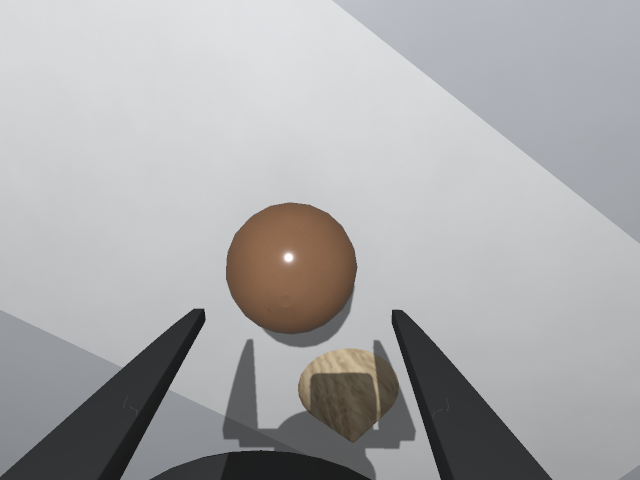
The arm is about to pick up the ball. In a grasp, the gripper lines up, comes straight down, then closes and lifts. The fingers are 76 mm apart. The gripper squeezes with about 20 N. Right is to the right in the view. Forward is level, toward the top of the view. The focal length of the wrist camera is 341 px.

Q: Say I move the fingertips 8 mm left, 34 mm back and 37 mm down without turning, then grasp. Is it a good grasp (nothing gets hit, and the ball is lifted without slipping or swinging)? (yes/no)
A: no
